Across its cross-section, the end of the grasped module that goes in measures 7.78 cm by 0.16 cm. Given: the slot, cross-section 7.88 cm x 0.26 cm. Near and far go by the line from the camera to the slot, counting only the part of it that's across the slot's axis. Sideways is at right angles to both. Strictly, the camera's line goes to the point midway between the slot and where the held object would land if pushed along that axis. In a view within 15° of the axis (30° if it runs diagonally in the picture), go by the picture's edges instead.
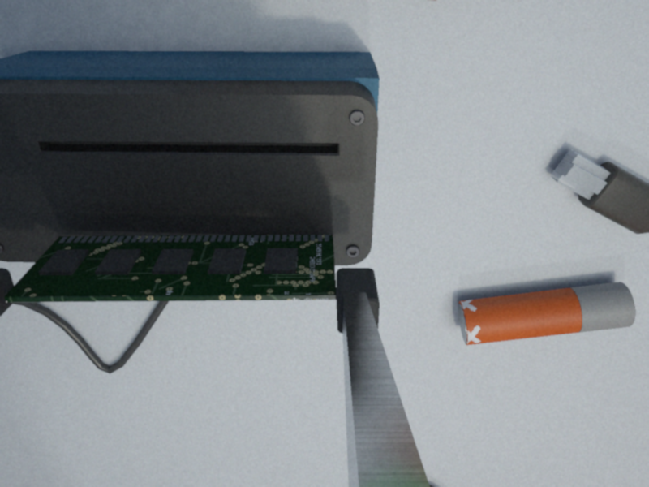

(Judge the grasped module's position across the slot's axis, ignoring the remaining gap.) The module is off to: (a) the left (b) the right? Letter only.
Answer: b
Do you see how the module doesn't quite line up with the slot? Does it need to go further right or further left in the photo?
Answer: It needs to go further left.
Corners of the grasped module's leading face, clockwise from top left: x=65, y=235, x=327, y=234, x=327, y=239, x=66, y=240
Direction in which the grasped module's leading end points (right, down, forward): [-0.01, -0.48, 0.88]
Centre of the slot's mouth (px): x=187, y=148
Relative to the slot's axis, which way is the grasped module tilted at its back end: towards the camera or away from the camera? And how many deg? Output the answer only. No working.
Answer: Towards, 3.6°
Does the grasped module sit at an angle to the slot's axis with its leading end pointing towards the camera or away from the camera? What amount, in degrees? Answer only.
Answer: Away, 3.6°
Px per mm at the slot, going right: 4.0
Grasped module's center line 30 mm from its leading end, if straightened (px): x=168, y=302
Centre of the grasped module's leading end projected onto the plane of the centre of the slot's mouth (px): x=198, y=234
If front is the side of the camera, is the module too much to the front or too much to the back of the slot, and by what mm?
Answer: Too much to the back, 23 mm.
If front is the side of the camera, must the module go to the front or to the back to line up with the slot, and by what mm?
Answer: To the front, 23 mm.
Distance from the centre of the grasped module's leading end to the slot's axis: 26 mm
